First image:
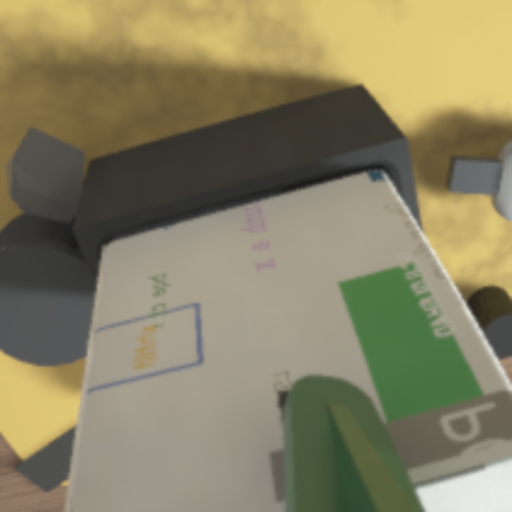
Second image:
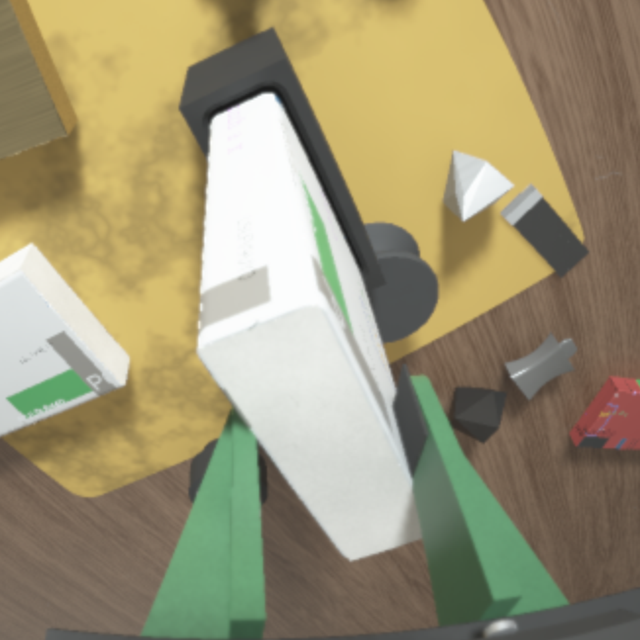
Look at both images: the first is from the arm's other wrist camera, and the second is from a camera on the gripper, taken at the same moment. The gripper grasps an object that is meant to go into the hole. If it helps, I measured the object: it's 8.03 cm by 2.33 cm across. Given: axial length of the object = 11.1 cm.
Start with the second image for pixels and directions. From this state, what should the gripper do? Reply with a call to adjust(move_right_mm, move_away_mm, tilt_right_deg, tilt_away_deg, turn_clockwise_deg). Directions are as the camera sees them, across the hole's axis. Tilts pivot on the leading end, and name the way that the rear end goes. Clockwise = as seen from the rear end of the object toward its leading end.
adjust(0.3, -0.7, 0, 0, 0)

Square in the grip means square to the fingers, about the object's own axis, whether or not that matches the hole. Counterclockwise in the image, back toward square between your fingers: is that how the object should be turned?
No

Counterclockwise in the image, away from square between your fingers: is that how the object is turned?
Yes
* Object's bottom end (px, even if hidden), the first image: [253, 241]
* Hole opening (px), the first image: [255, 242]
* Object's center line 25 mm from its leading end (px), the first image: [262, 287]
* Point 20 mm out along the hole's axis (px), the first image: [263, 278]
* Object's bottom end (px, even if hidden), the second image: [291, 205]
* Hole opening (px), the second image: [292, 203]
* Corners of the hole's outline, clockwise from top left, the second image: [203, 116], [276, 82], [367, 278], [304, 303]
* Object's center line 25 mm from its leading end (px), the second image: [298, 242]
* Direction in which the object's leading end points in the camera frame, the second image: [0.01, -0.50, 0.87]
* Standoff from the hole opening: 0.2 mm
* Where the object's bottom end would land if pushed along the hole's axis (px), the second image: [291, 204]
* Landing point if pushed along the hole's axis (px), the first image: [253, 241]
